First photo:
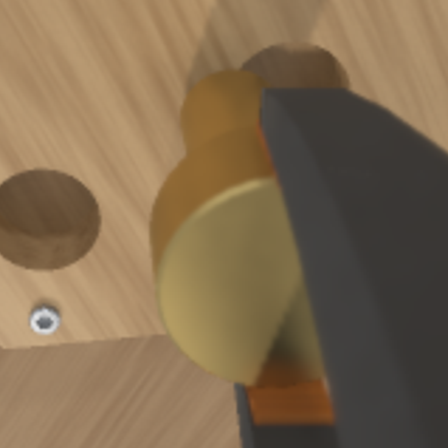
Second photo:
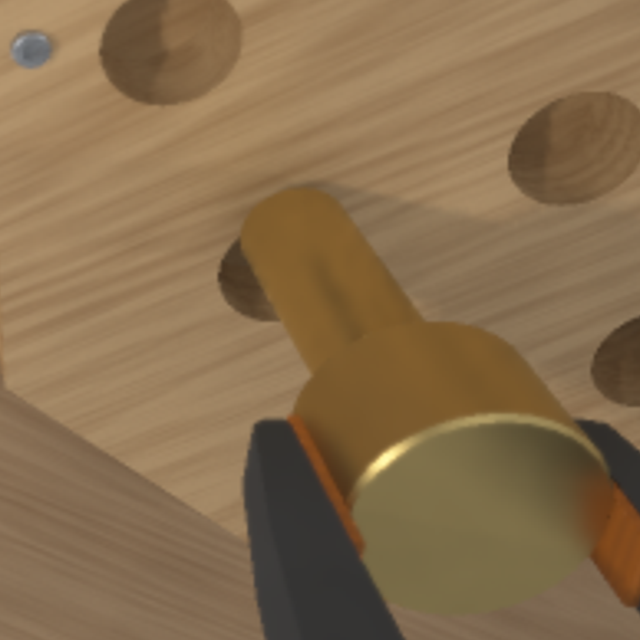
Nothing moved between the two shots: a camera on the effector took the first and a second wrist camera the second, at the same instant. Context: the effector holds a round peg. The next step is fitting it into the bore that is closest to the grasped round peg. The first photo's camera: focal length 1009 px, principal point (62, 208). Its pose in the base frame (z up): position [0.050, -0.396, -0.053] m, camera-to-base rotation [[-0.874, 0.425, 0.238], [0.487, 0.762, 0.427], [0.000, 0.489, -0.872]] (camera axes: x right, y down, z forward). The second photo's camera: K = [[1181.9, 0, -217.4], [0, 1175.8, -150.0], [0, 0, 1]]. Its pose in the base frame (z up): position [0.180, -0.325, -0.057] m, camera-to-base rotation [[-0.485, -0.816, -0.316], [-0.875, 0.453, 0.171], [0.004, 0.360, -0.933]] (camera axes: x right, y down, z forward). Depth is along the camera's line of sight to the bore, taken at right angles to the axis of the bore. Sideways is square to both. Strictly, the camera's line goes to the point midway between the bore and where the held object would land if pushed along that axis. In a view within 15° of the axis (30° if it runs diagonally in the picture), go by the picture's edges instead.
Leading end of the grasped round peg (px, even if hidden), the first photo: (229, 113)
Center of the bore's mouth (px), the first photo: (288, 101)
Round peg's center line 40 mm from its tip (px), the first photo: (275, 267)
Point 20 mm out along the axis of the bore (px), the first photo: (319, 165)
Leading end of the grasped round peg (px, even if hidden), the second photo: (290, 227)
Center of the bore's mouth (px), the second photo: (284, 270)
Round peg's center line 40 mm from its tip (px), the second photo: (453, 483)
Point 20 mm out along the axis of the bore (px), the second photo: (350, 386)
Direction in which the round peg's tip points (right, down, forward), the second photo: [0.00, -0.34, 0.94]
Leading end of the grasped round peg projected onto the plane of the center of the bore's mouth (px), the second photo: (285, 219)
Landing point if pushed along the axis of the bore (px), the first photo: (227, 108)
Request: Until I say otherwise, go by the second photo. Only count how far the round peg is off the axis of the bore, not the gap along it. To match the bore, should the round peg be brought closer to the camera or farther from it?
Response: Farther
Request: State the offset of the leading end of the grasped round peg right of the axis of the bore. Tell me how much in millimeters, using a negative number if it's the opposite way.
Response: 3.7
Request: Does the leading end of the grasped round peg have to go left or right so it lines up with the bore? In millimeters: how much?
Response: Left, 3.7 mm
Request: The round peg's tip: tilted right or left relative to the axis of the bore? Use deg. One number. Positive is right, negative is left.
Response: -1
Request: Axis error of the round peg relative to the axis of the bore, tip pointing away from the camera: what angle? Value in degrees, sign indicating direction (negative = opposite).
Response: 1
